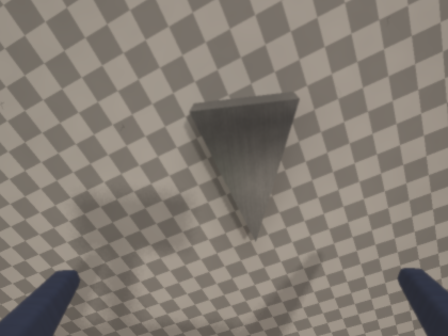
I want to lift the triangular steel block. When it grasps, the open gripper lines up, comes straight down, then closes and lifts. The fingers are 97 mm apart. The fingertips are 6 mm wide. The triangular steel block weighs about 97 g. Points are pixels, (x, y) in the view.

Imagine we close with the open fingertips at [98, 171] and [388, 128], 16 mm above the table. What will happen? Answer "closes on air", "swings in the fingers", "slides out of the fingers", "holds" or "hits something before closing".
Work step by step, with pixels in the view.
Way in: clear.
Between the pads: nothing. They close 3 mm short of it.
Answer: closes on air
